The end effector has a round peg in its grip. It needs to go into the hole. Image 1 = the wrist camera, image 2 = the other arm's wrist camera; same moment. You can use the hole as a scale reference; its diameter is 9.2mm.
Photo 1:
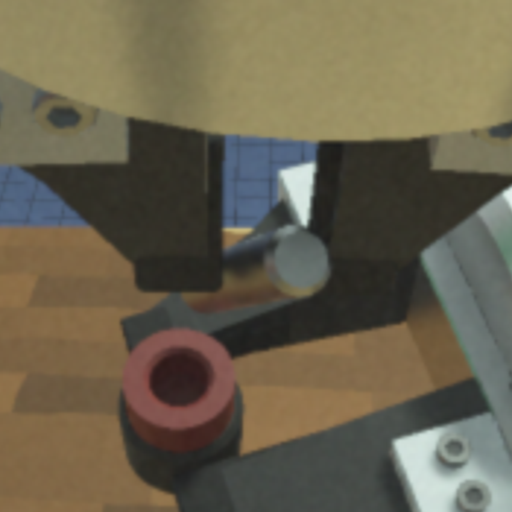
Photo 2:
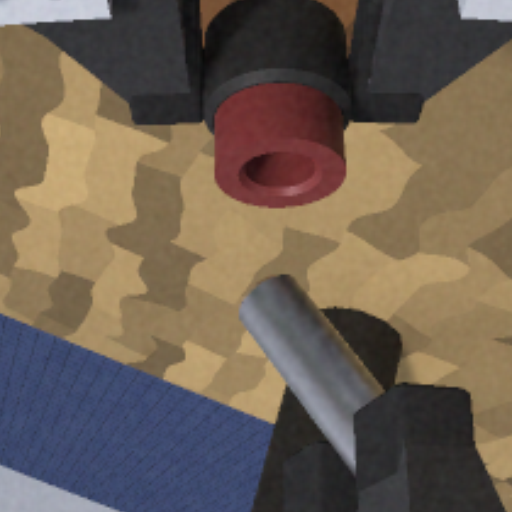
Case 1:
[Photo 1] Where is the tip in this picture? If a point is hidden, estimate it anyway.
[205, 285]
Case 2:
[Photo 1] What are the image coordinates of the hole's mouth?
[178, 377]
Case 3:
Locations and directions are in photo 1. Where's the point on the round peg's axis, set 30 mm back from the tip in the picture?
[287, 263]
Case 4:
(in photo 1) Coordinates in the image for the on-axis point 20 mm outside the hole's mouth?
[173, 308]
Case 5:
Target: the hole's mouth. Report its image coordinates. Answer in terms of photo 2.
[280, 175]
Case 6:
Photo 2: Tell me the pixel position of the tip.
[263, 294]
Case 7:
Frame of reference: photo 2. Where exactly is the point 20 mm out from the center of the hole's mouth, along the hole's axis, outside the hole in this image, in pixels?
[285, 318]
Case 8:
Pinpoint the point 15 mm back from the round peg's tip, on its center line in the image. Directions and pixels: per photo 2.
[338, 391]
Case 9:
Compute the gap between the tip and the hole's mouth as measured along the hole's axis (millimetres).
19.2 mm
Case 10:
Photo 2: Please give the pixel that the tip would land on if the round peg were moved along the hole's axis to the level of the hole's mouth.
[260, 153]
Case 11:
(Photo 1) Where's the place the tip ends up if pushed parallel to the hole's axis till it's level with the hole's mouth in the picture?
[206, 354]
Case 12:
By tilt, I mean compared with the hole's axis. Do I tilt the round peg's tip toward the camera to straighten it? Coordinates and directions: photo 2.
Yes.
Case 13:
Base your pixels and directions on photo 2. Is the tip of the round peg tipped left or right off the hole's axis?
Left
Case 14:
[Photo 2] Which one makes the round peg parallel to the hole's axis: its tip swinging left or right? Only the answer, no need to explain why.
Right
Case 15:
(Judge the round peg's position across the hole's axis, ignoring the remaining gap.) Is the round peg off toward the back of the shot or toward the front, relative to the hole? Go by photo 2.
Toward the front
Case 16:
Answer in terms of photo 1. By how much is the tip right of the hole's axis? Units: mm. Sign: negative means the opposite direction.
4.4
